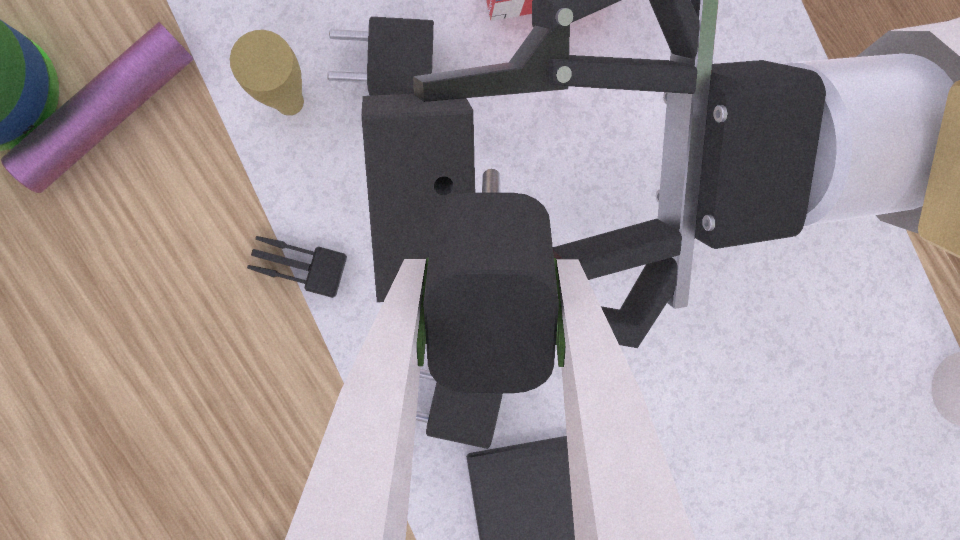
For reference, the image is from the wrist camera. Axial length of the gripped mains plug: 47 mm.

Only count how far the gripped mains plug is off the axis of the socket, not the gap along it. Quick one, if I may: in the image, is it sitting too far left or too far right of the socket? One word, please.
right
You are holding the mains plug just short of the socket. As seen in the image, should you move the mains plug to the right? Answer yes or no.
No
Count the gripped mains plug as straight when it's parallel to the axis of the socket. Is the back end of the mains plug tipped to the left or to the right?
left
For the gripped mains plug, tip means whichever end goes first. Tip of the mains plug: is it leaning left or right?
Right.
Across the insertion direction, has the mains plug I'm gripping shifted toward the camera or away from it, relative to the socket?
It has shifted toward the camera.
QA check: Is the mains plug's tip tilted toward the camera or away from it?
The tip is tilted 11.3° toward the camera.
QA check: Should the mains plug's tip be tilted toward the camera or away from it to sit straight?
The tip should be tilted 11.3° away from the camera.
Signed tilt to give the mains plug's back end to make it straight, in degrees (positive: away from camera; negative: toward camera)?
-11.3°
